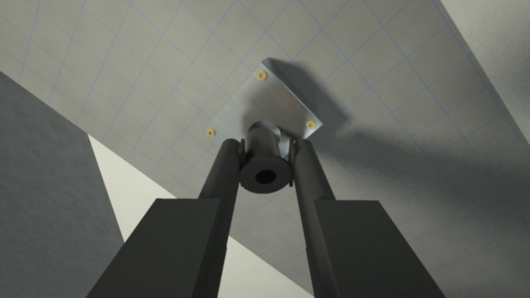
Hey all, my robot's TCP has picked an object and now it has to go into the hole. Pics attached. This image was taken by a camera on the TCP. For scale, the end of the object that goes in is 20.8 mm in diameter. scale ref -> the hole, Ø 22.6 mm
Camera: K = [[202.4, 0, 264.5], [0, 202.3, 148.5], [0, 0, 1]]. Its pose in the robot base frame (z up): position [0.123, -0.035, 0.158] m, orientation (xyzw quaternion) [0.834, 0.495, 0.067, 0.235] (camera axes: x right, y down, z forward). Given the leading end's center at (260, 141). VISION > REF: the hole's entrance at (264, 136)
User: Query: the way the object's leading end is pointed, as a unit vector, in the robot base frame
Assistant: [-0.30, -0.08, -0.95]
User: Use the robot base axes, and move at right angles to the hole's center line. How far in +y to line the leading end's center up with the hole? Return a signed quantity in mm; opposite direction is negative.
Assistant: 1
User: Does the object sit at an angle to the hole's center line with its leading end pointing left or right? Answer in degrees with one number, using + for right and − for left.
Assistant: -16
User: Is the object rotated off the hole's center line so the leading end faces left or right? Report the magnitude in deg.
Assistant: 16 degrees left
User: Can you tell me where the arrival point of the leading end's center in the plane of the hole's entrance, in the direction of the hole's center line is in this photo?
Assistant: (262, 136)
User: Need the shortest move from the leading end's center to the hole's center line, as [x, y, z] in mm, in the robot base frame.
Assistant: [0.6, 1.0, 0.0]
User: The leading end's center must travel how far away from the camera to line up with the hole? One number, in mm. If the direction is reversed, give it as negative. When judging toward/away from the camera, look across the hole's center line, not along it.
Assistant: 0
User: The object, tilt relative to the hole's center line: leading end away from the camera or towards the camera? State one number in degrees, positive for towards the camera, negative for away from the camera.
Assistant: 9
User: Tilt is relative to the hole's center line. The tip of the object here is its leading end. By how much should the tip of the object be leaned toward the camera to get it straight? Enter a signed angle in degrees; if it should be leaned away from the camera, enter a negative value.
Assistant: -9°
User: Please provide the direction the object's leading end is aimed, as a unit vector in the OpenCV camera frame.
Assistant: [-0.10, -0.64, 0.76]
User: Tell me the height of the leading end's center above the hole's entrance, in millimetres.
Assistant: 8
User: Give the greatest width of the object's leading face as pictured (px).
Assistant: 32
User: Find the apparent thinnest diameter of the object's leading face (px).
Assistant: 26
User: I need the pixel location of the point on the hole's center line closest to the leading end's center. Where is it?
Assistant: (262, 141)
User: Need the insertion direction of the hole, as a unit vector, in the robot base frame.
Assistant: [0.00, 0.00, -1.00]
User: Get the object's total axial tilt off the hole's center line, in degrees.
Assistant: 18
